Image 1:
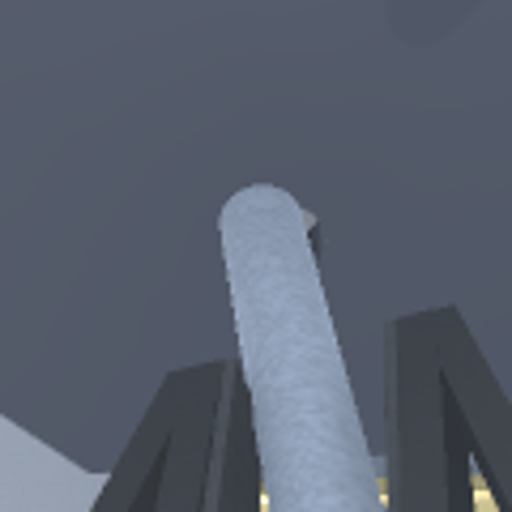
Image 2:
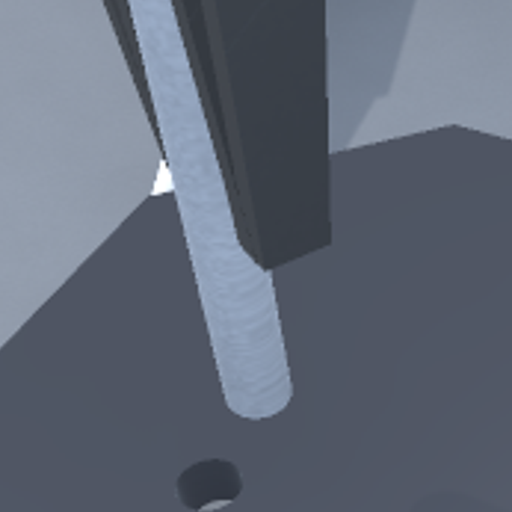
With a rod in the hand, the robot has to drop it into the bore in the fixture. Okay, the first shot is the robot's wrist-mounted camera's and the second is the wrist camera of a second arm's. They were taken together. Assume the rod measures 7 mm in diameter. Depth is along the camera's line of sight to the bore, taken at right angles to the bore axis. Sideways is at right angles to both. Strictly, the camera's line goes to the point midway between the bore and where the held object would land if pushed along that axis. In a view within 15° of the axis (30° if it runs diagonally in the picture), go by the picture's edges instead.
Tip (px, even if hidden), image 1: [260, 218]
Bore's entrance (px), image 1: [285, 240]
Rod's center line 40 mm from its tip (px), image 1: [326, 506]
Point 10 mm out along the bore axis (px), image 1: [288, 295]
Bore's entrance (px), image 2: [209, 484]
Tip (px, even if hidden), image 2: [259, 395]
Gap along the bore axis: 9.4 mm
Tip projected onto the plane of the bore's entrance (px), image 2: [272, 453]
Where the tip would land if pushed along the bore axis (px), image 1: [259, 170]

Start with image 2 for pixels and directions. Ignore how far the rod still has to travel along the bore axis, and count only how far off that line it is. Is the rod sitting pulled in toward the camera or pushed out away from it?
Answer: Pushed out away from the camera, 2.2 mm.

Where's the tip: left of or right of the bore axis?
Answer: Right

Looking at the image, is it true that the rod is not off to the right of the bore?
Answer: No

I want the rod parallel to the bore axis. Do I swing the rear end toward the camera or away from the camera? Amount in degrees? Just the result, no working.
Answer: Away, 5 degrees
